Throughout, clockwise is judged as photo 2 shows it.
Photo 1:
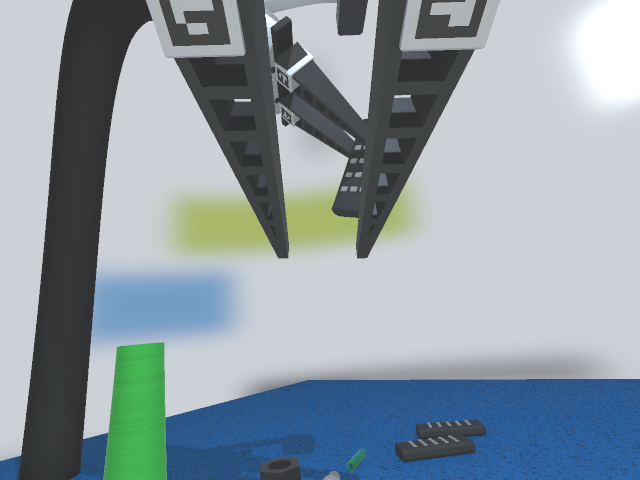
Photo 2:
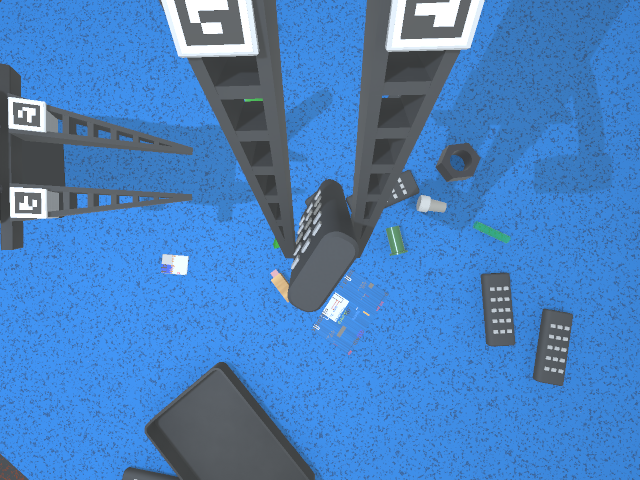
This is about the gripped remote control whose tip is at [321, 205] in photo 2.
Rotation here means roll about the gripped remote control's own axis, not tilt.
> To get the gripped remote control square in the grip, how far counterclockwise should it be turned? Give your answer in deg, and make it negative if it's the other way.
32
